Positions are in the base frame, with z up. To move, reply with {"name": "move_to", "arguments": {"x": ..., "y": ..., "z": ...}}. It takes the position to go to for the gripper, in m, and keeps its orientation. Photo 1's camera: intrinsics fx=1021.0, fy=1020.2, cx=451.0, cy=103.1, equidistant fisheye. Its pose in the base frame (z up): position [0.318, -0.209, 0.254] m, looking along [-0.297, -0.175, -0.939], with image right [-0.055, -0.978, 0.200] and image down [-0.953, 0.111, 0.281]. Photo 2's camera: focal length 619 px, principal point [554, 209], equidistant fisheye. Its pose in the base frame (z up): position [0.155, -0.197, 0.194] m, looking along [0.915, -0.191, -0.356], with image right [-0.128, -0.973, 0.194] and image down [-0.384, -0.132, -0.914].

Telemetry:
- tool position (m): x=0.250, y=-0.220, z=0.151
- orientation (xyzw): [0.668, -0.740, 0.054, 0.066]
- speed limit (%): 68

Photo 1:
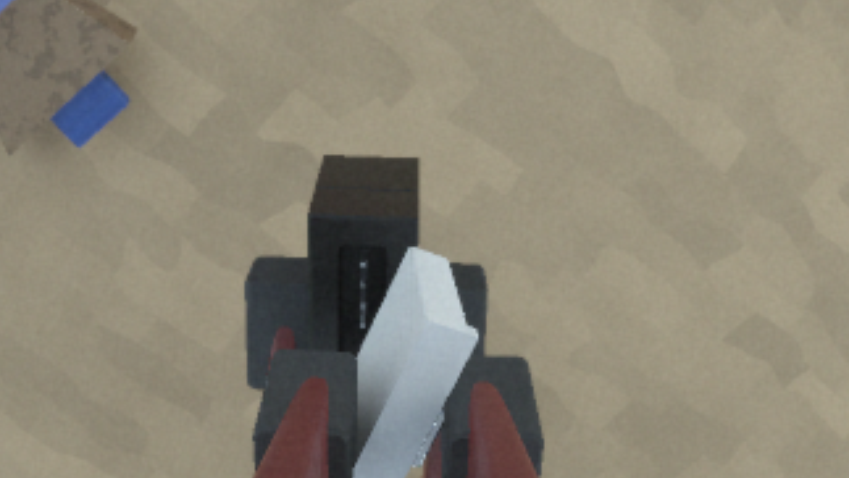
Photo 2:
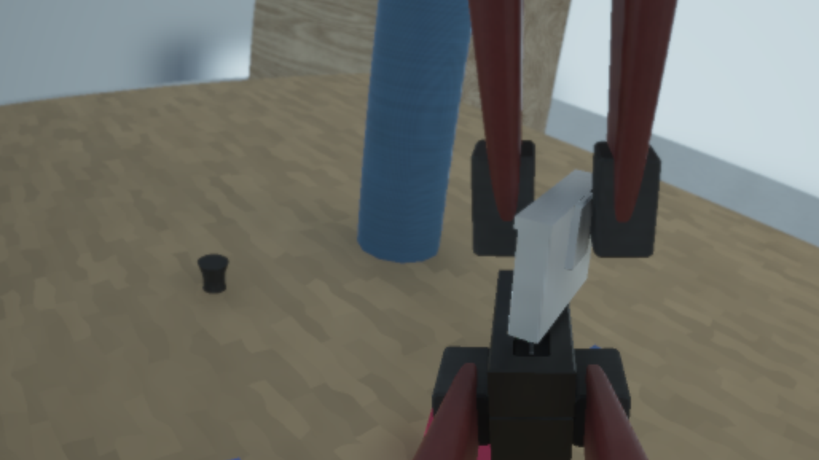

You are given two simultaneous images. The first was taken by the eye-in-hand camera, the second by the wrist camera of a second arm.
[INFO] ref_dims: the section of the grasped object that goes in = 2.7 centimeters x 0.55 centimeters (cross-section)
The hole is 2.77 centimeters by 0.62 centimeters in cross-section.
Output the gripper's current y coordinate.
-0.220 m
